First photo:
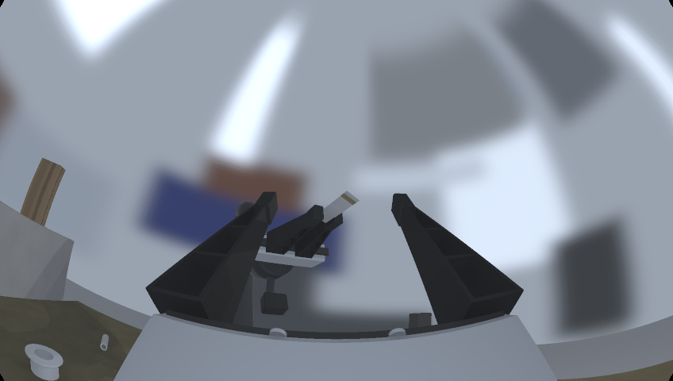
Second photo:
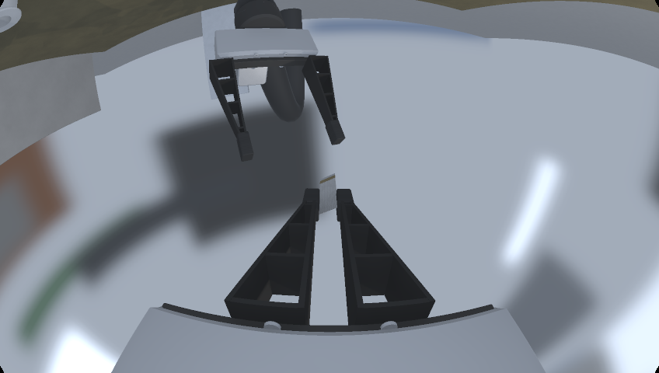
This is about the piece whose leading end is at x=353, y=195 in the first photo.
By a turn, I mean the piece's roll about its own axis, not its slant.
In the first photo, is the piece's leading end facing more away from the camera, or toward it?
toward
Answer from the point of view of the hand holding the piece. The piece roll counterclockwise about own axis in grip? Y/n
yes
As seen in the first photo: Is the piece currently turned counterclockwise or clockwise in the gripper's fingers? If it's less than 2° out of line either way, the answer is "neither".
clockwise
